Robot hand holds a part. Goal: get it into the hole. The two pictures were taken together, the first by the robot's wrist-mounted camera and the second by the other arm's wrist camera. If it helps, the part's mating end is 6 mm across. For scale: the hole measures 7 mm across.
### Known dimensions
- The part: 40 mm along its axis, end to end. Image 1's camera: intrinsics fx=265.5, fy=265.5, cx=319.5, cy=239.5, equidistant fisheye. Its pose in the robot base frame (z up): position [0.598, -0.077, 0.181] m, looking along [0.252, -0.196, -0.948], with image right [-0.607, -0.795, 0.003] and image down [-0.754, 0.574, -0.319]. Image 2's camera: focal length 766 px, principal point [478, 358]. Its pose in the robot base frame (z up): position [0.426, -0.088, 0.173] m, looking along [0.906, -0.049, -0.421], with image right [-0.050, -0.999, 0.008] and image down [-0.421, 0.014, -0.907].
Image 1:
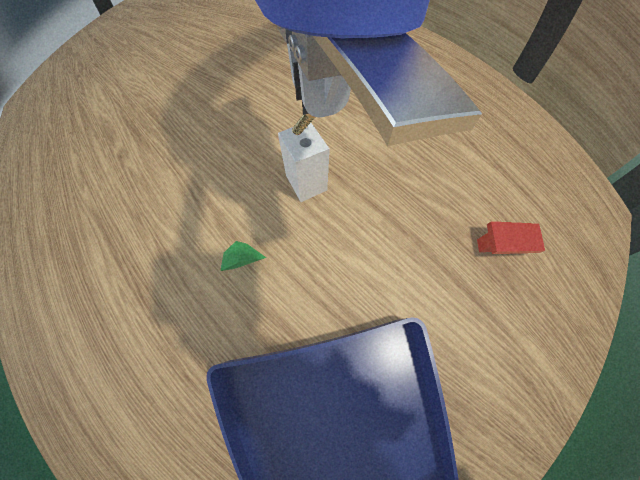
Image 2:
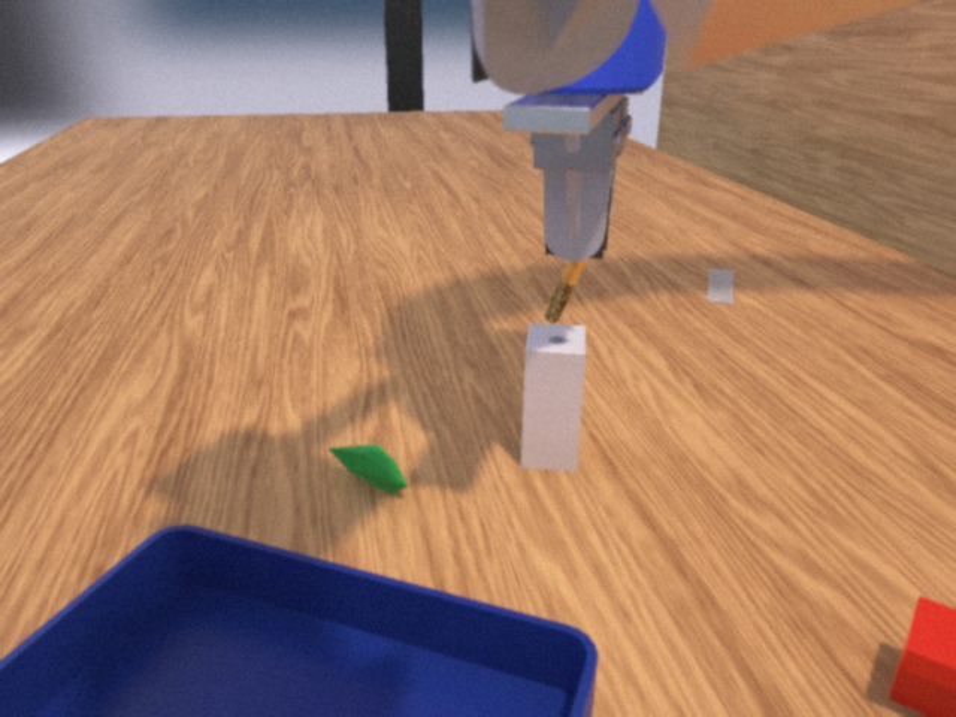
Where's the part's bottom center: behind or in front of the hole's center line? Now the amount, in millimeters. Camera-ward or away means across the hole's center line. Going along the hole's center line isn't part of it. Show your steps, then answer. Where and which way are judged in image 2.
Image 2: bottom at [551, 317], hole at [557, 340]
Image 1: bottom at [296, 130], hole at [305, 142]
Let g be the gap along the axis, d the offset away from image 2's camera, and s the offset to the right in image 2
s ≈ -2.6 mm
In image 2 it looks 8.1 mm out along the axis: 0.92 g + 0.4 d = 8.1
In image 1 it looks 7.2 mm out along the axis: 0.64 g + 0.7 d + 0.31 s = 7.2
Solving: g = 6.4 mm, d = 5.6 mm
Answer: 5.6 mm behind
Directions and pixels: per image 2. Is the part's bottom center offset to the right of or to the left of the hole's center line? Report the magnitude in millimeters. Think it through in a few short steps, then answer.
Bottom at [551, 317], hole at [557, 340]
Gap along the axis ≈ 6.5 mm
Pushed straight in, it lands at [550, 333]
Its miss has a component of 7.0 px to the left
Scale that way ≈ 2.72 px/mm
Offset = 7.0 / 2.72 = 2.6 mm
Answer: 2.6 mm left
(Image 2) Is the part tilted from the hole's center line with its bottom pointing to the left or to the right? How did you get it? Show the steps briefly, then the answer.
Bottom at [551, 317]
20 mm back along its center line: [569, 280]
If it were straight, that would be at [554, 265]
The difference has a component of 15.5 px to the right
At about 2.84 px/mm, that's 15.5 / 2.84 = 5.5 mm
Its back end leans asin(5.5 / 20) = 16° that way, so its bottom points to the left
Answer: Left
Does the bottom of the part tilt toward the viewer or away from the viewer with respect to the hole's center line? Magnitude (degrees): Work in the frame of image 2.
24° away
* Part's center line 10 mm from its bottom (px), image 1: [303, 122]
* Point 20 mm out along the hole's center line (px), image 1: [303, 118]
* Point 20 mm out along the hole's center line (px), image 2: [560, 288]
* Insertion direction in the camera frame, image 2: [-0.01, 0.91, 0.42]
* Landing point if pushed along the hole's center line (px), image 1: [297, 138]
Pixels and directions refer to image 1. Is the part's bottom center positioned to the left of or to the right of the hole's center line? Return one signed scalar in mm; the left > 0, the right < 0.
4.4
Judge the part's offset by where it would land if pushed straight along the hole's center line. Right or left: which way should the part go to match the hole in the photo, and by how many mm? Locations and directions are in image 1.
Right, 4.4 mm
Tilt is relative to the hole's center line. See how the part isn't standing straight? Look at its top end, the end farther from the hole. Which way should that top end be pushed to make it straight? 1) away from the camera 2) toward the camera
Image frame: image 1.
1
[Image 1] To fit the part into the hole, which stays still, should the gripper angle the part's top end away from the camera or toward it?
Angle the top end 17 degrees away from the camera.
